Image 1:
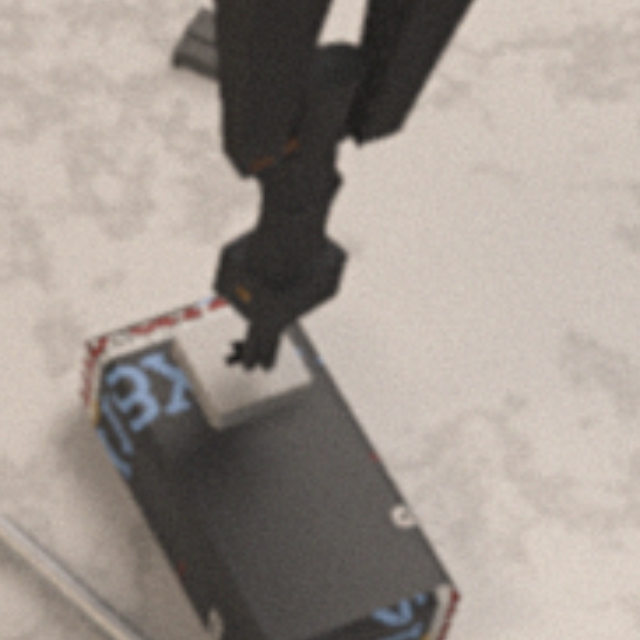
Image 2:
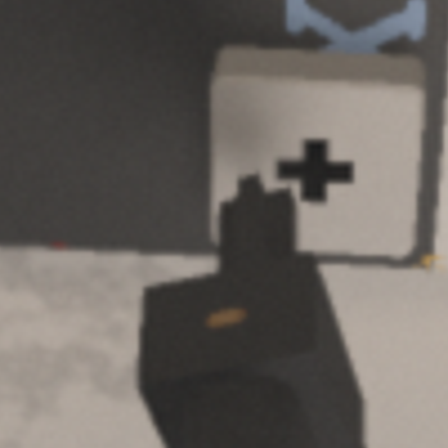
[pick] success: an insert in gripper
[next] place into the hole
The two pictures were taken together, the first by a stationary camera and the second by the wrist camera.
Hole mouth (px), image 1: (242,355)
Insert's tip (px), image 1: (258,359)
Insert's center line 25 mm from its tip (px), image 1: (282,262)
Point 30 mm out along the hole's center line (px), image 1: (264,252)
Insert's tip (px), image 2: (258,201)
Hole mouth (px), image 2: (314,171)
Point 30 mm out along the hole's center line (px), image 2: (293,397)
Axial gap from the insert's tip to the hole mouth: 5.2 mm
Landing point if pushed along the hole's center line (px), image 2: (262,167)
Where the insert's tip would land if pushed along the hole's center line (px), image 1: (254,376)
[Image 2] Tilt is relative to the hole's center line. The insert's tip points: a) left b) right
a
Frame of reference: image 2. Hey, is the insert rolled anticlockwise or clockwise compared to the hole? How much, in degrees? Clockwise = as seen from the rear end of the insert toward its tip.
16° anticlockwise
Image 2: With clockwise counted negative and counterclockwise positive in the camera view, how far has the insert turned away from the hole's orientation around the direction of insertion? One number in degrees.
+16°
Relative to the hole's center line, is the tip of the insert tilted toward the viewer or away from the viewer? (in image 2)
Toward
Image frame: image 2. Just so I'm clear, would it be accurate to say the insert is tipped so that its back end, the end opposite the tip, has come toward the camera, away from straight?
No
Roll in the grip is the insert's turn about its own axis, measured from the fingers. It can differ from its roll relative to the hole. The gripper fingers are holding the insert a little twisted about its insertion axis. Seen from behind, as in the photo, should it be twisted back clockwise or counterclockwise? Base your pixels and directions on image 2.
Clockwise
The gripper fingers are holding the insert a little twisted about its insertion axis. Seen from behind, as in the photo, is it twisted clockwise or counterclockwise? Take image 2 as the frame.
Counterclockwise
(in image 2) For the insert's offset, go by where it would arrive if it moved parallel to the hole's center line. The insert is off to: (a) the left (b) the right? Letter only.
a
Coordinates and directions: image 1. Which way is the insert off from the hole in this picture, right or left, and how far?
Right, 2.6 mm
